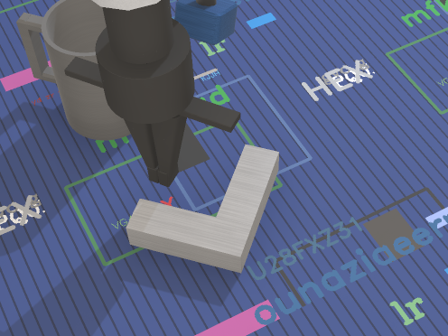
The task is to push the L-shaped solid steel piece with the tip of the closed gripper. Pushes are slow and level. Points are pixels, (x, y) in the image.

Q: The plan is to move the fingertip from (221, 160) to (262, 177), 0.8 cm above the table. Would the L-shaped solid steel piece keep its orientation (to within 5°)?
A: No.
